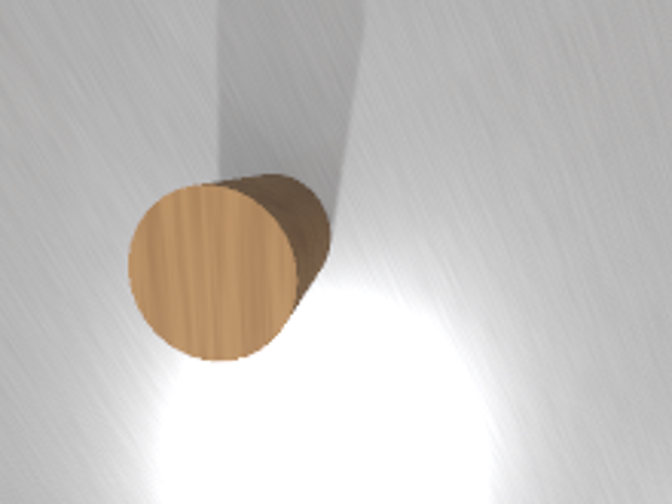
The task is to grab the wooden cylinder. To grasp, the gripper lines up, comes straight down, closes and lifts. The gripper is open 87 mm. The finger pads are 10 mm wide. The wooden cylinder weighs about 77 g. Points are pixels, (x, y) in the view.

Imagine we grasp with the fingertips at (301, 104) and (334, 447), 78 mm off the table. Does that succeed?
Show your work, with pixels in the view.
Way in: clear.
The fingers overlap it by 36 mm from their tips.
They meet a corner or a slope.
That's too steep for friction to hold.
Answer: No
